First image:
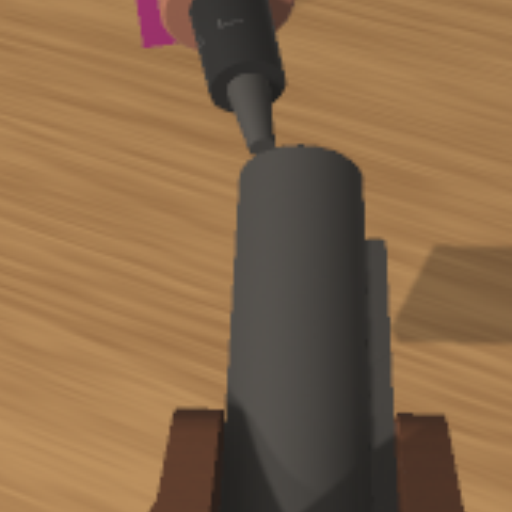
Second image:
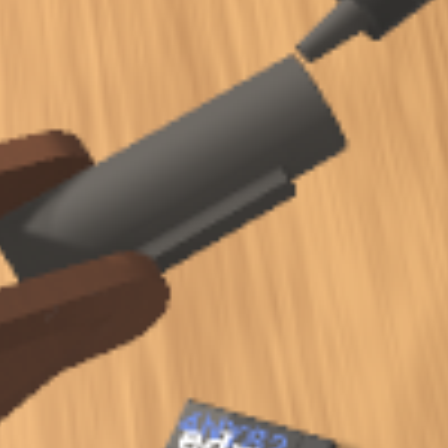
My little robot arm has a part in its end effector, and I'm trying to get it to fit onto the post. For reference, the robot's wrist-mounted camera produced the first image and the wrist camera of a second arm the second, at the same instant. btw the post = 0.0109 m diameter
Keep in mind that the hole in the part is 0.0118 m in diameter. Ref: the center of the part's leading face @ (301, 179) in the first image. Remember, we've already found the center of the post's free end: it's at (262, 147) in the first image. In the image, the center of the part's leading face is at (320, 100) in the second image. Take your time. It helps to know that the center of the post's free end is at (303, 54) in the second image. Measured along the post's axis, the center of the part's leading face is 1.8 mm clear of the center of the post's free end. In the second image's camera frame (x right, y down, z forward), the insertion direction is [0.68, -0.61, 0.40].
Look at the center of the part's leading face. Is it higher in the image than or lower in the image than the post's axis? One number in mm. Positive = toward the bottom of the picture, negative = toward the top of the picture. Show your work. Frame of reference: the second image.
Leading end at (320, 100), post at (303, 54)
Gap along the axis ≈ 1.8 mm
Pushed straight on, it lands at (330, 92)
Its miss has a component of 46.9 px toward the bottom of the picture
Scale that way ≈ 7.31 px/mm
Offset = 46.9 / 7.31 = 6.4 mm
Final answer: 6.4
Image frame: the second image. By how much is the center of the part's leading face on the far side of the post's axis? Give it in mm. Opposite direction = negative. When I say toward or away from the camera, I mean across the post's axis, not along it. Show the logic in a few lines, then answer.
The second image: leading end at (320, 100), post at (303, 54)
The first image: leading end at (301, 179), post at (262, 147)
Let g be the gap along the axis, d the offset away from the second image's camera, and s the offset downward in the second image
s ≈ 6.4 mm
In the second image it looks 2.3 mm out along the axis: 0.96 g + 0.27 d = 2.3
In the first image it looks 3.8 mm across the axis (right is positive): -0.62 d + 0.79 s = 3.8
Solving: g = 1.8 mm, d = 2.0 mm
Final answer: 2.0
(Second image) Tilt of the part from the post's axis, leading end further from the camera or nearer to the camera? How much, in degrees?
Nearer, 9 degrees
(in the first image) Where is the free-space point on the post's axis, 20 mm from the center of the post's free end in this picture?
(296, 293)
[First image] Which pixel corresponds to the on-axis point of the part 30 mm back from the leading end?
(297, 423)
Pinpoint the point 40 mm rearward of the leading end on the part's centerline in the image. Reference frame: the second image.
(57, 251)
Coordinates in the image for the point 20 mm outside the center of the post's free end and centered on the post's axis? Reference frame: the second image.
(189, 145)
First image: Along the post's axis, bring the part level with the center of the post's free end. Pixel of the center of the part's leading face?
(298, 167)
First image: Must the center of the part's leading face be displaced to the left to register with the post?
Yes
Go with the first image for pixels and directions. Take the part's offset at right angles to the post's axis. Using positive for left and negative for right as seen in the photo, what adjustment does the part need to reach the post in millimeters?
+3.7 mm
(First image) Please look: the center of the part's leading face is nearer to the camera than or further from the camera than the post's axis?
Further
